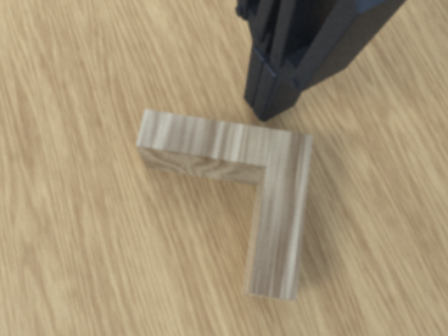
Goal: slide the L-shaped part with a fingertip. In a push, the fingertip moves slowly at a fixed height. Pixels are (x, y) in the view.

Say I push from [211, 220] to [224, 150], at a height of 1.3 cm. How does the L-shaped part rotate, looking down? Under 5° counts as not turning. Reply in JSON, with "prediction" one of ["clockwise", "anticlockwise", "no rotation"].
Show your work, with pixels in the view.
In the view, it goes mostly up.
The center of mass is at [243, 185].
The push's line passes left of the center of mass.
Pushing up, left of the center of mass, turns it clockwise.
Answer: {"prediction": "clockwise"}
